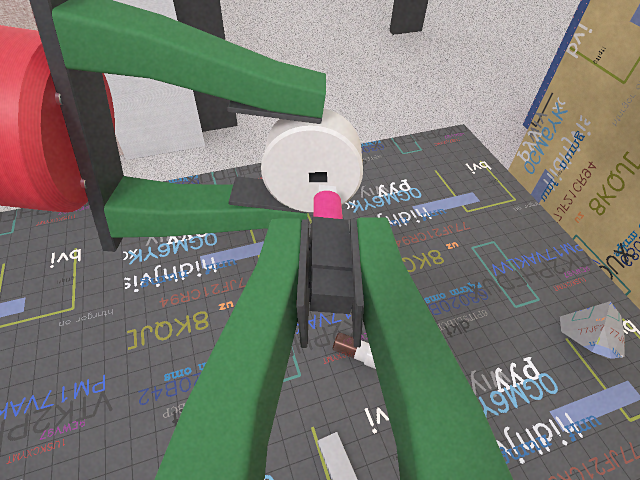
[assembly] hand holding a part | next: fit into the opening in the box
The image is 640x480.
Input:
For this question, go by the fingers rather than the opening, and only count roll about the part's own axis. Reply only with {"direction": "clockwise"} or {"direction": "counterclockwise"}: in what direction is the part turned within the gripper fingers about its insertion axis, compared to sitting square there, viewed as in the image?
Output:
{"direction": "clockwise"}
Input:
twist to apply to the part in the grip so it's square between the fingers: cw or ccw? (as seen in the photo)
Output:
ccw
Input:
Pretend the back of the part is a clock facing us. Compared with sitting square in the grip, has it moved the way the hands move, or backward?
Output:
It has moved the way the hands move, 9°.
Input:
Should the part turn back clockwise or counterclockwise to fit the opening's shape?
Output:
counterclockwise
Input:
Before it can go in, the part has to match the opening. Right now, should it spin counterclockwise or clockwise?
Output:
counterclockwise
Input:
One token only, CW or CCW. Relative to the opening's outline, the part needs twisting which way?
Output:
CCW
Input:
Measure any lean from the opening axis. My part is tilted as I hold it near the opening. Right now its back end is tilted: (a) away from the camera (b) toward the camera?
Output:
b
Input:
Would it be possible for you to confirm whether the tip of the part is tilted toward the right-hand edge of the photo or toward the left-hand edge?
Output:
It is tilted toward the left-hand edge.
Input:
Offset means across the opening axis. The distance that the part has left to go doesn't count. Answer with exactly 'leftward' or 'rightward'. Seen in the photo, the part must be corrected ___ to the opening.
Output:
leftward
